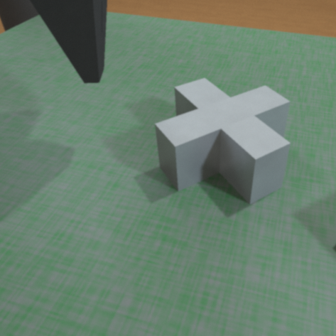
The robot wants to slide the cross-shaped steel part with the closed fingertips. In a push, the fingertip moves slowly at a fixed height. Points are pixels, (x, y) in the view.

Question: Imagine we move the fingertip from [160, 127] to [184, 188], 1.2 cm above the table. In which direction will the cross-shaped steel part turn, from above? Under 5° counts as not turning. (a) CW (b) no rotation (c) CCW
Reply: c
